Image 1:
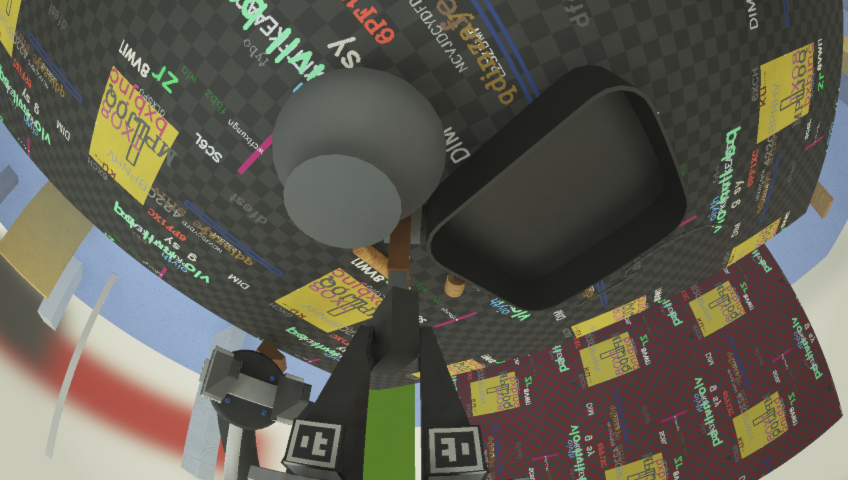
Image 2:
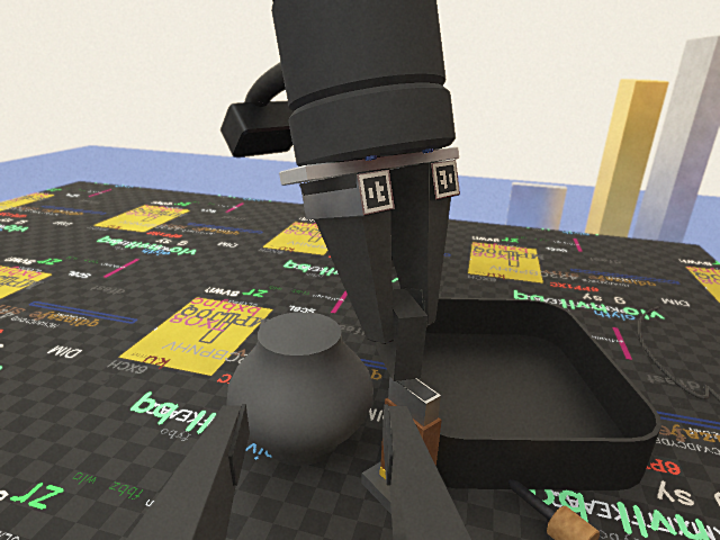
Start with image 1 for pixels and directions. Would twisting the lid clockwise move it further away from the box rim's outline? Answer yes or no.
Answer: Yes
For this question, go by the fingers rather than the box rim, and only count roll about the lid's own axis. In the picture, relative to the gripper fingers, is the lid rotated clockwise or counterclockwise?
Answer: It's rotated clockwise.
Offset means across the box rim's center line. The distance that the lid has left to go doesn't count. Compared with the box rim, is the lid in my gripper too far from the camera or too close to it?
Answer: It's too close to the camera.
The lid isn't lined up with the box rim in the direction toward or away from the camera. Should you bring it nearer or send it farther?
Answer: Farther
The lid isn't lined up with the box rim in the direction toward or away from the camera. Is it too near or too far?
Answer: Too near
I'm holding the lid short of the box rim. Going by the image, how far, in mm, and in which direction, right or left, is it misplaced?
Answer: 1.8 mm, left
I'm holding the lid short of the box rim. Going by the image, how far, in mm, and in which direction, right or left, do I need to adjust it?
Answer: 1.8 mm, right
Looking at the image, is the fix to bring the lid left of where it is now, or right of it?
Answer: The fix is to bring it right.
